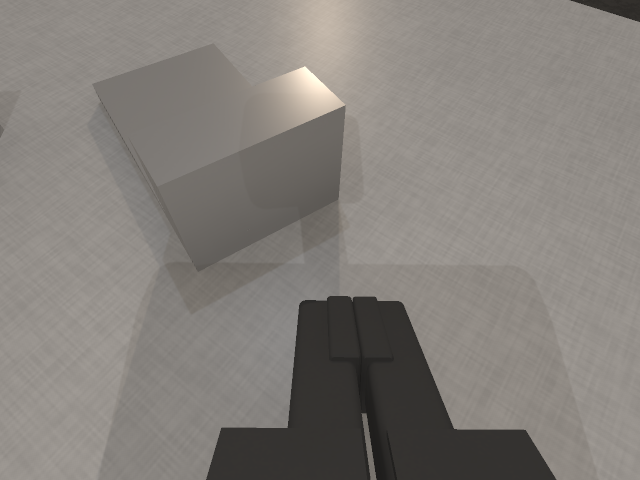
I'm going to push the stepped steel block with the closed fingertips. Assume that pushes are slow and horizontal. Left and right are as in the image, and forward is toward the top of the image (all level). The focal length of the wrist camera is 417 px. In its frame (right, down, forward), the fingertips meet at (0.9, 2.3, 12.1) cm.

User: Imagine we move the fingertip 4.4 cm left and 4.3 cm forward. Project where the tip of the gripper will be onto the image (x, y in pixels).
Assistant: (219, 202)

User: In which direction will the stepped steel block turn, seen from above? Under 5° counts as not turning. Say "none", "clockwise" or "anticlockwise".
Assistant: clockwise
